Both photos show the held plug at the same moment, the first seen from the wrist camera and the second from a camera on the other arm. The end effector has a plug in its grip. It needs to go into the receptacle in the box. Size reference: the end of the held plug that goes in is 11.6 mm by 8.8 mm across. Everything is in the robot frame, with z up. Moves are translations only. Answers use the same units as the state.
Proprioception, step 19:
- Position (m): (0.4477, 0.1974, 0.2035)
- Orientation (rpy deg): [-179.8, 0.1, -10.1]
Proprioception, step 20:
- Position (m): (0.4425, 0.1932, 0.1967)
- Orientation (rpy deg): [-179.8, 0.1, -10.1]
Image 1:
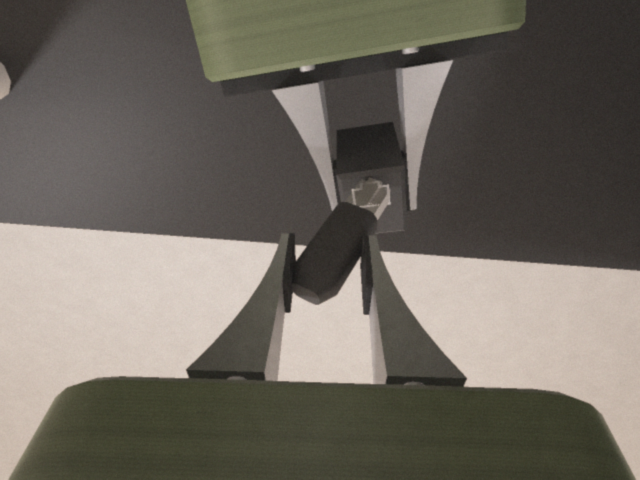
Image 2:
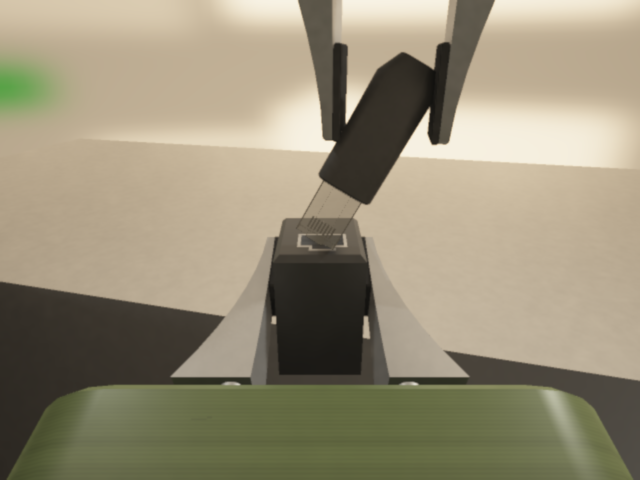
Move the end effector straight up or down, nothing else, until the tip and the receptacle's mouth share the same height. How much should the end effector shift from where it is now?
(0.0000, 0.0000, -0.0034)

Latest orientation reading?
[-179.8, 0.1, -10.1]

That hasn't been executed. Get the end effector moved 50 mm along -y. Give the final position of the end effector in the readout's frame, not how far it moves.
(0.4425, 0.1432, 0.1967)
